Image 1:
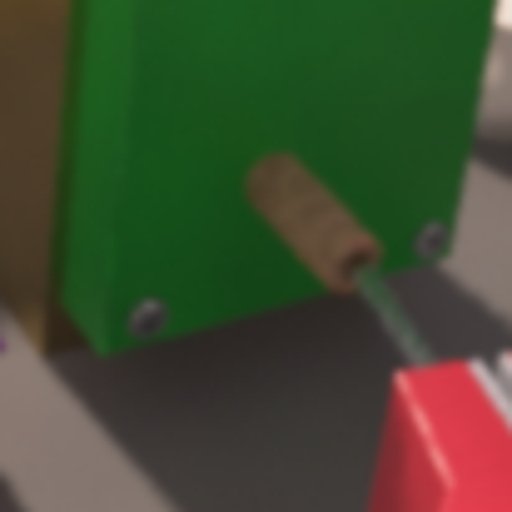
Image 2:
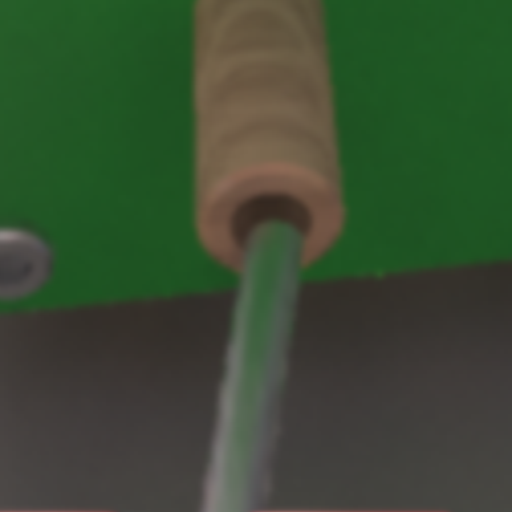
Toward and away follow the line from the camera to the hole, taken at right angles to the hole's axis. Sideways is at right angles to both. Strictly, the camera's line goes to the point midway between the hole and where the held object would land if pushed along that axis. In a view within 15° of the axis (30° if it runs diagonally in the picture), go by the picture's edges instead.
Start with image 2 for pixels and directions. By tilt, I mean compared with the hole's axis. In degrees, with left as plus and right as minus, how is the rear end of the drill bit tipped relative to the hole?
+9°
